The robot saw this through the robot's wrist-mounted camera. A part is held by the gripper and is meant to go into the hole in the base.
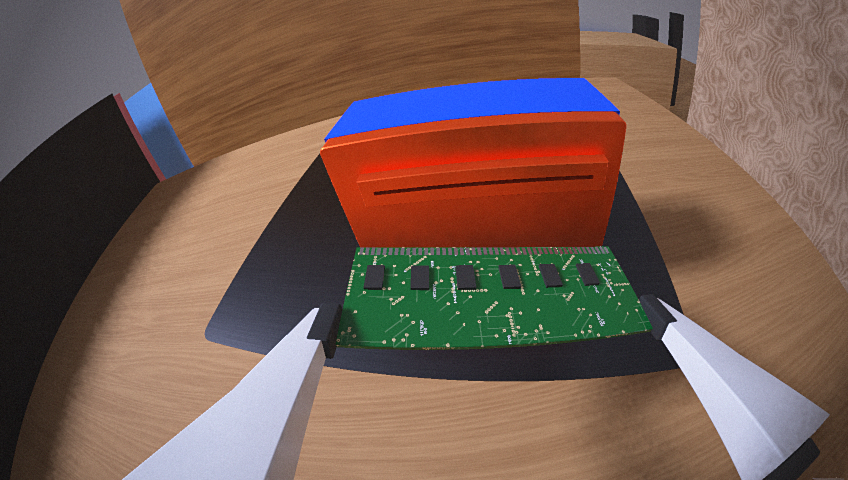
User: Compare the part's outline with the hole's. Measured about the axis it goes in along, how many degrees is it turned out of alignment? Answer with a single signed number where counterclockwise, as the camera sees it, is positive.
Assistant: -11 degrees
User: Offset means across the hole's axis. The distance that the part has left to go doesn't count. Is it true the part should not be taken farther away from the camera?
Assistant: Yes
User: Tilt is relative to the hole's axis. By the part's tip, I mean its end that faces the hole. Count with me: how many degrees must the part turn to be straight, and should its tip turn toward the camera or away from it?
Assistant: 4 degrees, toward the camera.
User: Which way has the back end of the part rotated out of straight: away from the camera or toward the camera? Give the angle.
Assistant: Toward the camera, 4°
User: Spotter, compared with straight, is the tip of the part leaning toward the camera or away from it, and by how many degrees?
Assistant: Away from the camera, 4°
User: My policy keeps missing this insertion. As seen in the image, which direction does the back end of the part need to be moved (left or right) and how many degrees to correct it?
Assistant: Left, 7 degrees
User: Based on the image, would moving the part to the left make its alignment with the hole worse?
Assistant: No
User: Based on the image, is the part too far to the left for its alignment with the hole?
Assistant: No
